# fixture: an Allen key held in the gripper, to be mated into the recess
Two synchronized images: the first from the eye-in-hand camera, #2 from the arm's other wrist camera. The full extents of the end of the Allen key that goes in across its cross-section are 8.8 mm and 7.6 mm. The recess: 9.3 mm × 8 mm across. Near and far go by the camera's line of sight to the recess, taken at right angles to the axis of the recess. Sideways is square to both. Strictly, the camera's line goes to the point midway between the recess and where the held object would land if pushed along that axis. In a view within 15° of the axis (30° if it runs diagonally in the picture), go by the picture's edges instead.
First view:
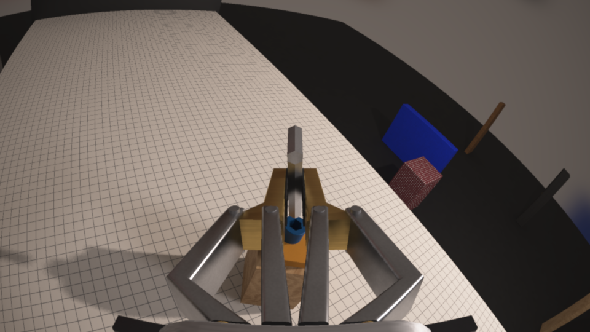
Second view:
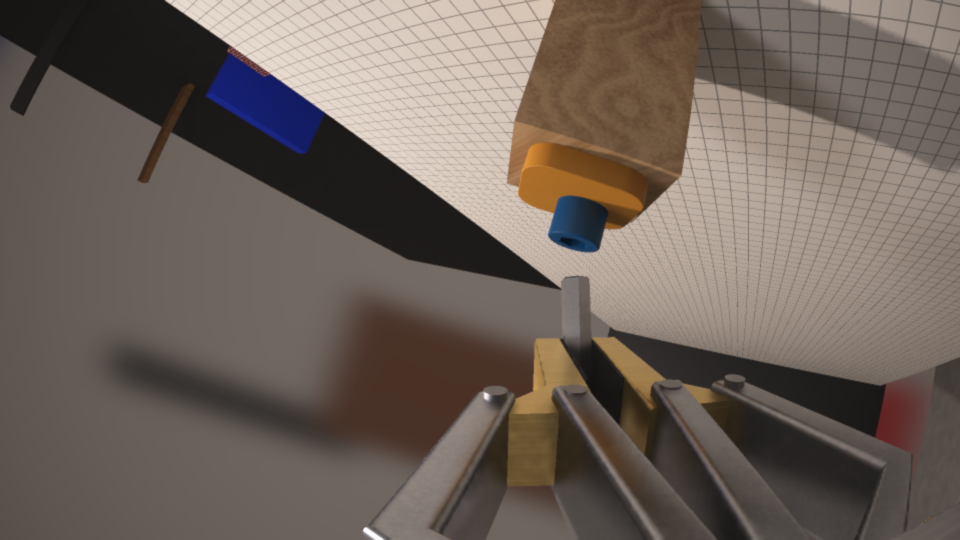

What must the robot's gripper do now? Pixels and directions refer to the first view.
Tilt the Allen key's back end 16.1 degrees right and 7.2 degrees to the far side, pivoting on its tip. Shift the Allen key 4 mm right. Then guide it straight in.

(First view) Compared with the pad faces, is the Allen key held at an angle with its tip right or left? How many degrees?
0.0 degrees
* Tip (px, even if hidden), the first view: (295, 213)
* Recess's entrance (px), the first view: (295, 224)
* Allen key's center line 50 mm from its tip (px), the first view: (295, 150)
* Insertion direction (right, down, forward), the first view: [-0.30, 0.71, 0.64]
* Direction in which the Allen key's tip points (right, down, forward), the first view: [0.00, 0.74, 0.68]
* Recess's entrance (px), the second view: (573, 243)
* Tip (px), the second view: (575, 277)
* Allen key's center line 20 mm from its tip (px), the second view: (576, 347)
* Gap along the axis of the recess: 9 mm
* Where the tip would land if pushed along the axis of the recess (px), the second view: (583, 247)
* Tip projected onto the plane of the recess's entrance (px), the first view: (290, 222)
